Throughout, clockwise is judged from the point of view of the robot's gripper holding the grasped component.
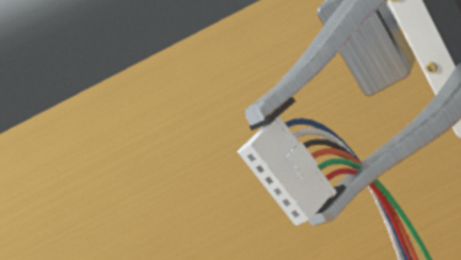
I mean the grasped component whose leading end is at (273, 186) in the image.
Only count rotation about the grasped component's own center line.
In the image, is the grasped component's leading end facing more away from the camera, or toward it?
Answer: Toward
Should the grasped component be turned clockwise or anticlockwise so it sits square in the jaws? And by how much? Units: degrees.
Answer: Anticlockwise, 7 degrees
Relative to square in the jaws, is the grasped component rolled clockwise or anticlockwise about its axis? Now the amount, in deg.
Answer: Clockwise, 7 degrees
